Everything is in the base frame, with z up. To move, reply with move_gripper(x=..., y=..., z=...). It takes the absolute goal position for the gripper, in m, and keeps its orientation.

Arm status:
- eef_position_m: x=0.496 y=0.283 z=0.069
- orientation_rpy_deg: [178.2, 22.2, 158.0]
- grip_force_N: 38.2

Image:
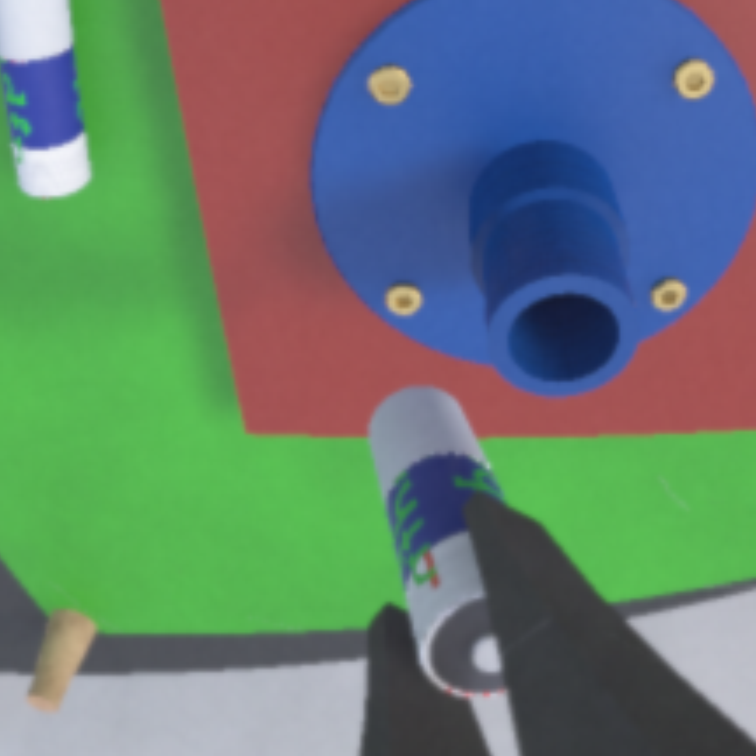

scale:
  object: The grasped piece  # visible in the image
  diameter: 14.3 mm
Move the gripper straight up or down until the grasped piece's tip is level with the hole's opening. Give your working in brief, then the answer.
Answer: Now at x=0.496 y=0.283 z=0.069
Move by x=0.000 y=0.000 z=-0.006
x: 0.496 + 0.000 = 0.496
y: 0.283 + 0.000 = 0.283
z: 0.069 - 0.006 = 0.063
=> move_gripper(x=0.496, y=0.283, z=0.063)
